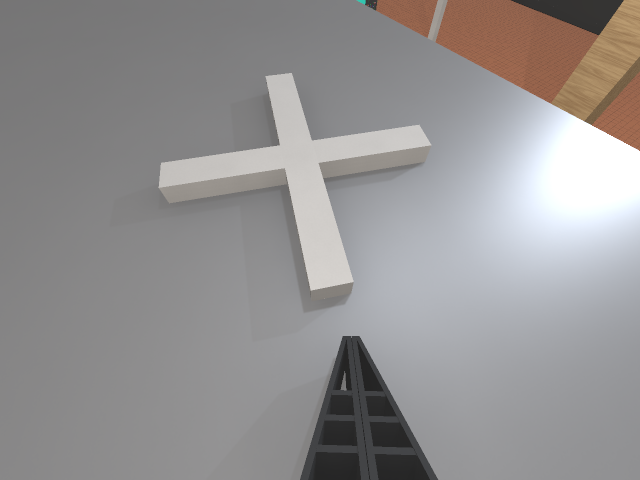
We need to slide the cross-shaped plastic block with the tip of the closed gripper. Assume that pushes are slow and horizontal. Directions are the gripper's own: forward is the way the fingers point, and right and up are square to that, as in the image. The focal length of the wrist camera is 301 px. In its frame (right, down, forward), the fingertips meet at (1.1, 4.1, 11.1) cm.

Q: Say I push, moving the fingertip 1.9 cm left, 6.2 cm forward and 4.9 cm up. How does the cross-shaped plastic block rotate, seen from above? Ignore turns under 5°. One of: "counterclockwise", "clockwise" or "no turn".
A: no turn

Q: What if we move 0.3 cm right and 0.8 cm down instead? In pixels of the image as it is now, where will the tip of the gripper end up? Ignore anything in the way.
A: (356, 368)

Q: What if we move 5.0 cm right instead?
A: (486, 355)
